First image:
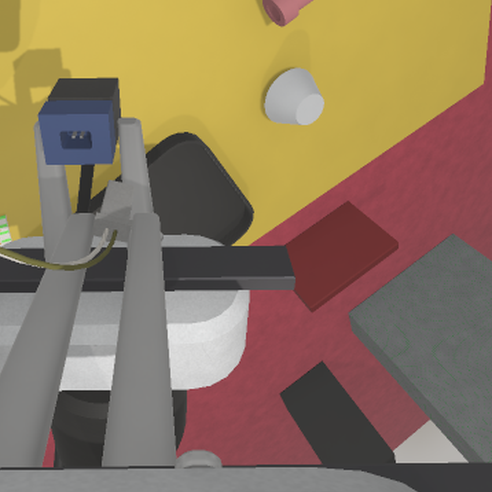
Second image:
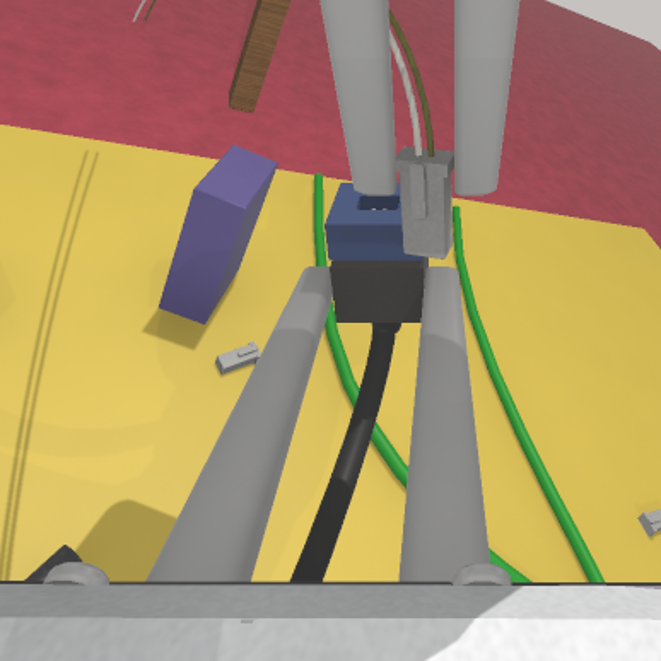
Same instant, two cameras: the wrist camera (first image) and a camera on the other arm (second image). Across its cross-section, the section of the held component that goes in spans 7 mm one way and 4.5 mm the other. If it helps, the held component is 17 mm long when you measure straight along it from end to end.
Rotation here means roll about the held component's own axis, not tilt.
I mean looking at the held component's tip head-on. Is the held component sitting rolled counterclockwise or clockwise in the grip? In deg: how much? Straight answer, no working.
16° counterclockwise

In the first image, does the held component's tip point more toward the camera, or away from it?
Away

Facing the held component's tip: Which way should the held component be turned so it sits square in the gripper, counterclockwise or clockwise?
Clockwise

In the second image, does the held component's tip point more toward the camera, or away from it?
Away
